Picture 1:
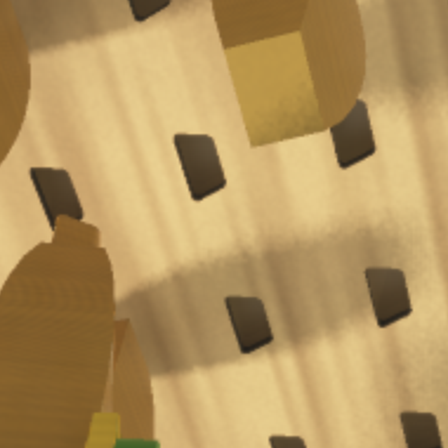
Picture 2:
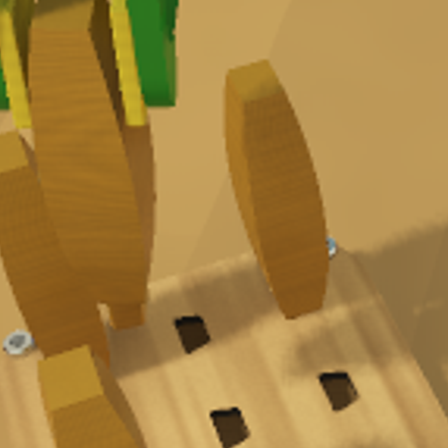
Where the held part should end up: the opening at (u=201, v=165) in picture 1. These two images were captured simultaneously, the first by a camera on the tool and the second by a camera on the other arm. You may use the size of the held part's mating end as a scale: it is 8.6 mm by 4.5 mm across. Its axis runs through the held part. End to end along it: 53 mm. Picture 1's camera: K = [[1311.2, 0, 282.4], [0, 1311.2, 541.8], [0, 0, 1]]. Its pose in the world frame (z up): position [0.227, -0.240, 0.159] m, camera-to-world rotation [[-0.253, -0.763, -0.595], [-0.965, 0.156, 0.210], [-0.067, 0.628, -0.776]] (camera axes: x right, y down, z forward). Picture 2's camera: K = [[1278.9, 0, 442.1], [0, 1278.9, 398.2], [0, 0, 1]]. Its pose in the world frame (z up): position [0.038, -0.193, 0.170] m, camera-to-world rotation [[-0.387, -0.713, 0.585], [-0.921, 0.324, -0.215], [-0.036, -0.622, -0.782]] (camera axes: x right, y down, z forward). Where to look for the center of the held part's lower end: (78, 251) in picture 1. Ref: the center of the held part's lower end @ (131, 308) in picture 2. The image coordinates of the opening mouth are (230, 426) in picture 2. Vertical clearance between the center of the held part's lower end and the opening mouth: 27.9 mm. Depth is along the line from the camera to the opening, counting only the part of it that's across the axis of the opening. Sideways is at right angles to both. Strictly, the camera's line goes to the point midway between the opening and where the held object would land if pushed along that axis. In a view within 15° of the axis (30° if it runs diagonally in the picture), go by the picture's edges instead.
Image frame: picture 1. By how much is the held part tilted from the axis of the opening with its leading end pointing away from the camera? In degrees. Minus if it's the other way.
-1
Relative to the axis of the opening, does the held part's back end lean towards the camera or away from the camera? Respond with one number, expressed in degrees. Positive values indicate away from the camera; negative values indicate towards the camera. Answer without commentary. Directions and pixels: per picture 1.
+1
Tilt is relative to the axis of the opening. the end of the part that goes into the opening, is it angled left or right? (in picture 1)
left
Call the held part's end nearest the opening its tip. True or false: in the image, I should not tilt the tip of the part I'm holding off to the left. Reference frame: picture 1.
True
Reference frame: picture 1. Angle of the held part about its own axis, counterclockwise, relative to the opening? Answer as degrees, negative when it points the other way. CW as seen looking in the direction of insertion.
-21
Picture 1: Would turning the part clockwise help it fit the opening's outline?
No.
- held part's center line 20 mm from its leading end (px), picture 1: (57, 359)
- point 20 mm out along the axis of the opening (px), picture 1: (180, 238)
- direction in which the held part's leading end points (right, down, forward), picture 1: [-0.02, -0.67, 0.74]
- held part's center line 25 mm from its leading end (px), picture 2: (104, 185)
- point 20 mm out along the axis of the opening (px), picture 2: (208, 346)
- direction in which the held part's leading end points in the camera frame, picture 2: [-0.05, 0.58, 0.81]
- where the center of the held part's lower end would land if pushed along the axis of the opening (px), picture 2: (170, 424)
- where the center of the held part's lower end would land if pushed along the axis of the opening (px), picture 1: (121, 146)
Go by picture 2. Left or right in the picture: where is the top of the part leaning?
Right
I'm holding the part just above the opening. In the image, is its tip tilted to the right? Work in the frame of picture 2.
No
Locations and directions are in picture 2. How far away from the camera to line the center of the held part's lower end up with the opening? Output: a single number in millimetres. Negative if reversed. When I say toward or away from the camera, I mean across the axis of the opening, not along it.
-4
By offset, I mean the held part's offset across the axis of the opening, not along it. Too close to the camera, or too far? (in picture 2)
Too far.
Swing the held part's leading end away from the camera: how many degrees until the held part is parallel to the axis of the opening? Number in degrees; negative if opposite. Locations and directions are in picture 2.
-4
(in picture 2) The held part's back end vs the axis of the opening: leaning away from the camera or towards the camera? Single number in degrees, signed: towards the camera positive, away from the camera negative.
+4
